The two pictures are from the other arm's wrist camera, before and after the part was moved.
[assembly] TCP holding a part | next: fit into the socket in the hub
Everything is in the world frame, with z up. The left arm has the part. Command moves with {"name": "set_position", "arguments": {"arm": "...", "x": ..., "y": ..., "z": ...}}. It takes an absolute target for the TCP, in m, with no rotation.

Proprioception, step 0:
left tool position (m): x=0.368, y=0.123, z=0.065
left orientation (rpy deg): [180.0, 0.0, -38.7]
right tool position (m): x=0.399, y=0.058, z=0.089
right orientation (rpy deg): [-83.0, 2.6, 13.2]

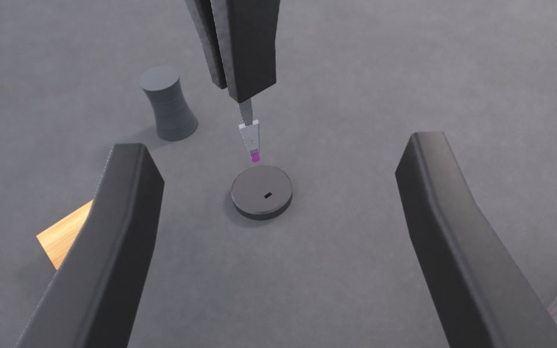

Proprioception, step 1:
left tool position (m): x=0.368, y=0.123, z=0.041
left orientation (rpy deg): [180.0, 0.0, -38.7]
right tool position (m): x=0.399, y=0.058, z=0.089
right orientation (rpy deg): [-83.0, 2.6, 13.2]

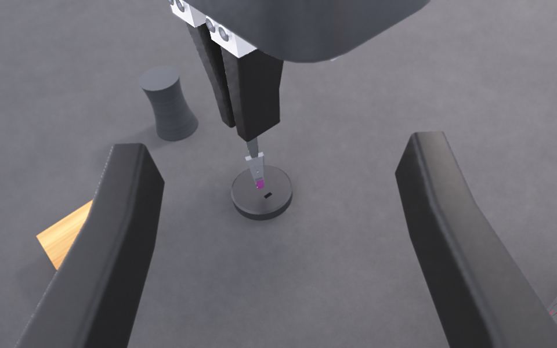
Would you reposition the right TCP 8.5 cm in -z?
{"name": "set_position", "arguments": {"arm": "right", "x": 0.399, "y": 0.058, "z": 0.004}}

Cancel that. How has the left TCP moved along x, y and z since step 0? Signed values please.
x=0.000, y=0.000, z=-0.024
